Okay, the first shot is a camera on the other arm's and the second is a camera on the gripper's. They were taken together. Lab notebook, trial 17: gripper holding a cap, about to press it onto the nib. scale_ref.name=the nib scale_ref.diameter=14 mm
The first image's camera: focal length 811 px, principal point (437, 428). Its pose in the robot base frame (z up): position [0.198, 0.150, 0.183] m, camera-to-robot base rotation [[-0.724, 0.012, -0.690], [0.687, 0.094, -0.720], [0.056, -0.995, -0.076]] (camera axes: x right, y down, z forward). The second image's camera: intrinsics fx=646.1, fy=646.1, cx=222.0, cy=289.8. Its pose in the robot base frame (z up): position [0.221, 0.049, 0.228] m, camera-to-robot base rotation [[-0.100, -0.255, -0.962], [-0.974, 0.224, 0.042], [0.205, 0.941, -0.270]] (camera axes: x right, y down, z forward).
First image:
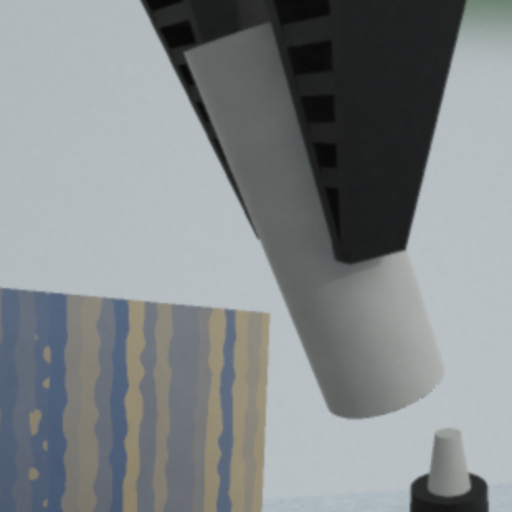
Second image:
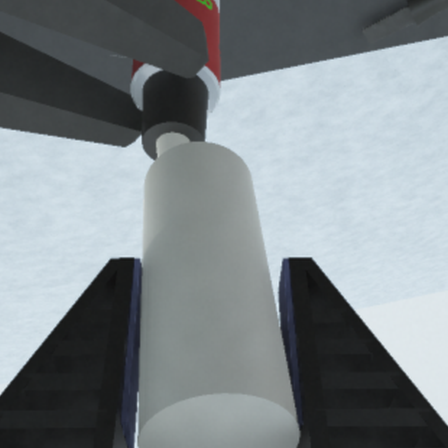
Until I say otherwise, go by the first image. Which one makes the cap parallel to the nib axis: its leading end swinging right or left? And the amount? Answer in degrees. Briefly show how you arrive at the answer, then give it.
Leading end at (386, 387)
50 mm back along its center line: (263, 45)
If it were straight, that would be at (369, 29)
The difference has a component of 103.8 px left
At about 7.77 px/mm, that's 103.8 / 7.77 = 13.4 mm
Its tail end leans asin(13.4 / 50) = 16° that way, so its leading end points right
So: Left, 16 degrees
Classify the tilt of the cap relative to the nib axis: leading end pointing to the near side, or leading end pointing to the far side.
Far side
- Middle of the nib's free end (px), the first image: (448, 433)
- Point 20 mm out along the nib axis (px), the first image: (445, 309)
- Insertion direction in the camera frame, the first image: [0.02, 0.93, 0.37]
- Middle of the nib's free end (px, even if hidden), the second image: (172, 181)
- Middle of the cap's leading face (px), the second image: (198, 188)
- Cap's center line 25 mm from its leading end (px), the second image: (206, 285)
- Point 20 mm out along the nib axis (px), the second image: (168, 270)
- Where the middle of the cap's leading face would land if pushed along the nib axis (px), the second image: (199, 154)
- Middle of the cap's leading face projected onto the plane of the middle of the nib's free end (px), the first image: (388, 434)
